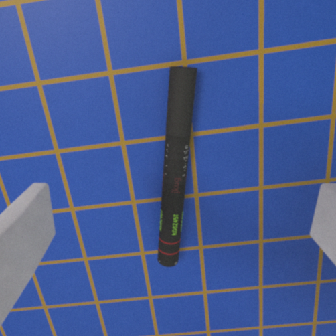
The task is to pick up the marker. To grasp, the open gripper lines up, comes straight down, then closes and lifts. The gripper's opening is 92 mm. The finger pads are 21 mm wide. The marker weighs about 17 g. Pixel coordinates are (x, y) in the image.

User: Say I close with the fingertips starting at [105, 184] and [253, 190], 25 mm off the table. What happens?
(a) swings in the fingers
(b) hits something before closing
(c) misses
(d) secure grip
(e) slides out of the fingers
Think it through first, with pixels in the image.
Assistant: Way in: clear.
Between the pads: nothing. They close 9 mm short of it.
Answer: c
